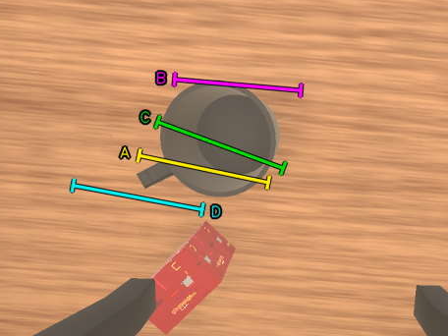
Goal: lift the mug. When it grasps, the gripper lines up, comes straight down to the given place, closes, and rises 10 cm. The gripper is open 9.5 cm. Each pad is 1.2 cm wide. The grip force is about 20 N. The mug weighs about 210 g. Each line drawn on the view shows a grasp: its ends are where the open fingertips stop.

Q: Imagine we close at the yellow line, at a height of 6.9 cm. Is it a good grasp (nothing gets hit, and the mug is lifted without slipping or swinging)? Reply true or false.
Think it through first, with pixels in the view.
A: Open fingertips: (139, 155) and (268, 182)
Way in: clear.
The fingers overlap it by 2.2 cm from their tips.
Width at the pads: 8.0 cm
Once gripped, the pads press on it about 15° from head-on.
Weight: about 210 g
Center of mass: (223, 140), 2.1 cm horizontally from the middle of where it's gripped
The pads can hold that.
Answer: true
